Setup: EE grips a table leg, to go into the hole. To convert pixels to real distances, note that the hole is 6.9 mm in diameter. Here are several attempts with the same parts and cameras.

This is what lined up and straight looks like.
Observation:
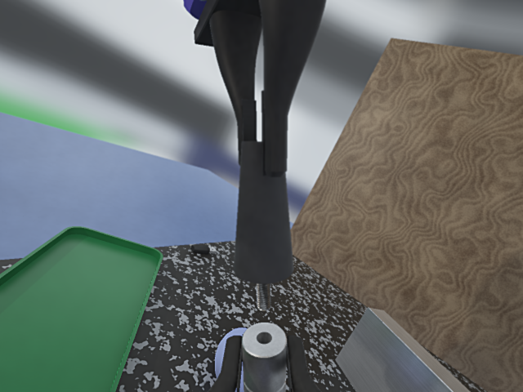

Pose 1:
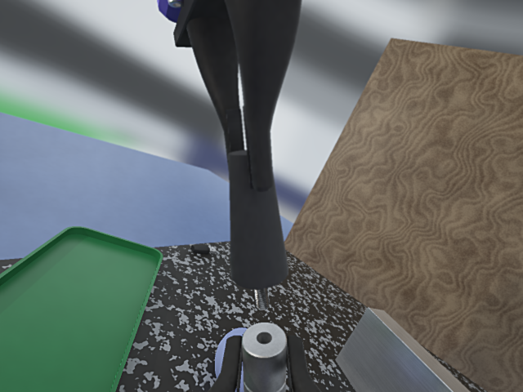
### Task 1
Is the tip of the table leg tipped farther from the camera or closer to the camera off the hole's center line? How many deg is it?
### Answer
5° farther
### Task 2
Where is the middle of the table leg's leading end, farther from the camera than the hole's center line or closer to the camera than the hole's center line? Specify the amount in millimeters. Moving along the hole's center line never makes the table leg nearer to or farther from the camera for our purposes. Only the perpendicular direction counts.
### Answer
5.0 mm farther
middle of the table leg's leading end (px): [262, 305]
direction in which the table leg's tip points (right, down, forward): [0.07, 0.94, 0.32]

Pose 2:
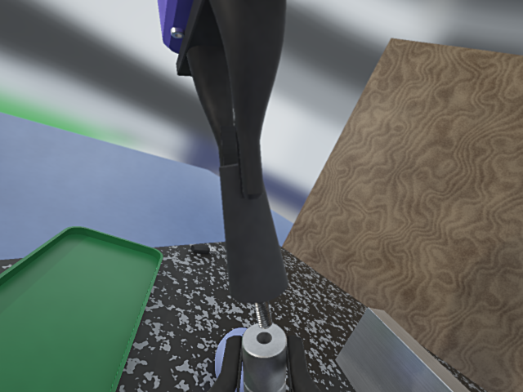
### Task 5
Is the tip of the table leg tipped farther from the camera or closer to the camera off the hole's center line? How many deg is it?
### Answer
2° closer
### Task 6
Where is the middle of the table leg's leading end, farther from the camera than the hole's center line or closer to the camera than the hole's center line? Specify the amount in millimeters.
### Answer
1.5 mm closer
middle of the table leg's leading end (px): [265, 324]
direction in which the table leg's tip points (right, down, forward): [0.15, 0.97, 0.20]

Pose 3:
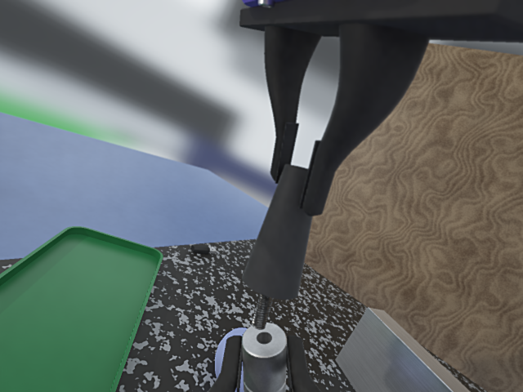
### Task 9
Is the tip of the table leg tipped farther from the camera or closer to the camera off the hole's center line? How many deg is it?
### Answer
10° closer
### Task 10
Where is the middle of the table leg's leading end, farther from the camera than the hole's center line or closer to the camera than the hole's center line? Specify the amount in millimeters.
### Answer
2.2 mm closer
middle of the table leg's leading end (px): [258, 325]
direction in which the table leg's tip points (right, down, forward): [-0.27, 0.96, 0.06]

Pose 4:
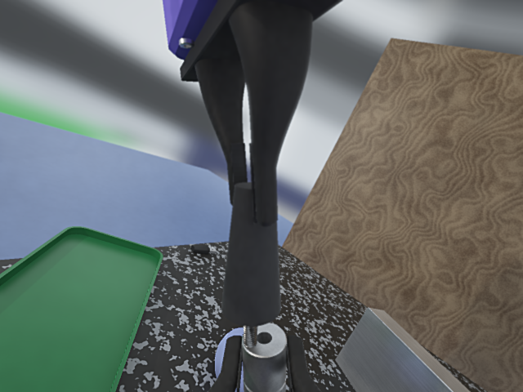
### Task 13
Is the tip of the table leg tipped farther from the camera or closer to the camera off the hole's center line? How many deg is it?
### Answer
0°
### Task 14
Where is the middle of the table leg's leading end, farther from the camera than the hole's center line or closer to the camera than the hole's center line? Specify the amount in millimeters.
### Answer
2.7 mm closer
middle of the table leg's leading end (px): [250, 342]
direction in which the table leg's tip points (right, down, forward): [-0.04, 0.97, 0.24]

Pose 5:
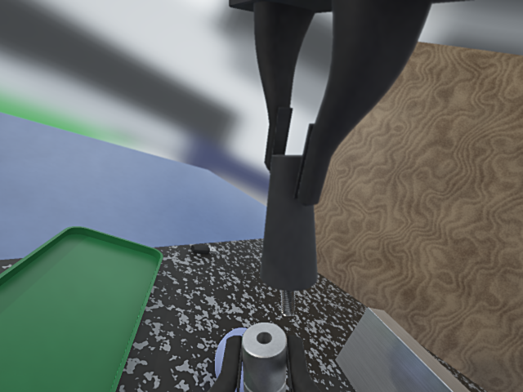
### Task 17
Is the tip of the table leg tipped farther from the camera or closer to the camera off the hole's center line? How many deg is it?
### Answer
0°
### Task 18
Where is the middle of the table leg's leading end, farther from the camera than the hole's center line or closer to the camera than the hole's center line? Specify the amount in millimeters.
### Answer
3.7 mm farther
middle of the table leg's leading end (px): [287, 312]
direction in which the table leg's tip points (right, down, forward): [0.00, 0.97, 0.24]

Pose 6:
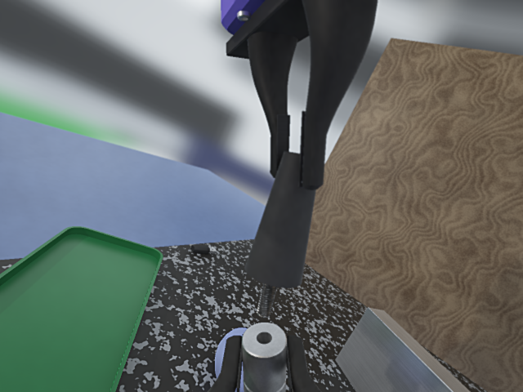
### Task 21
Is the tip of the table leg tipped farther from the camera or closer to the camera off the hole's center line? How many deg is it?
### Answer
7° closer
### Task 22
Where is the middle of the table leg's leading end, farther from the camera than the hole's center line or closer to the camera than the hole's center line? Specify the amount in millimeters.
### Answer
0.1 mm closer
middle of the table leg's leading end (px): [263, 313]
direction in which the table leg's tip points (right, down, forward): [-0.23, 0.97, 0.12]
